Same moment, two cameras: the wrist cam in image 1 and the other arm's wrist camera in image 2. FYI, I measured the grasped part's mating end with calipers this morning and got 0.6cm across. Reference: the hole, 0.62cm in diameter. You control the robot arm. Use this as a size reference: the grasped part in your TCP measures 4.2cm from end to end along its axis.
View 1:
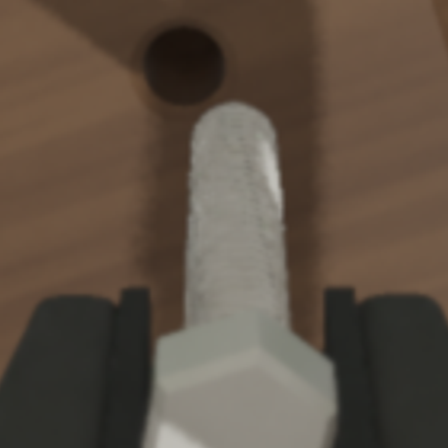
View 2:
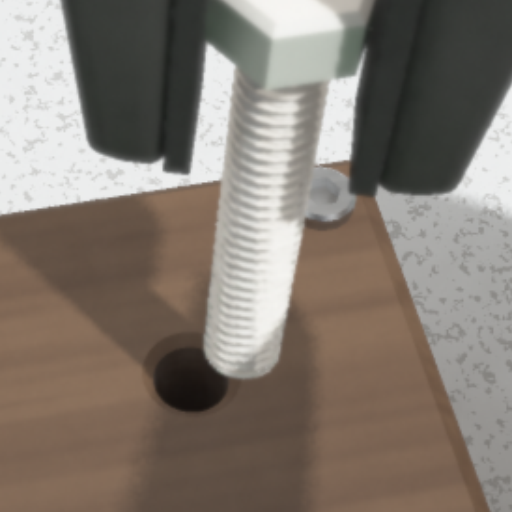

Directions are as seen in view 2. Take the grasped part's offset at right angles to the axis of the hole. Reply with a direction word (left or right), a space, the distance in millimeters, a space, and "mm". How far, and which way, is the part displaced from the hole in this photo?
right 3.6 mm
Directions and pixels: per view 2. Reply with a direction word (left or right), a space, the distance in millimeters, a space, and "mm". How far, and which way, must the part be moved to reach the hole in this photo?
left 3.6 mm
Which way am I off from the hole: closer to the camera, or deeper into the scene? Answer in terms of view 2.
Closer to the camera.
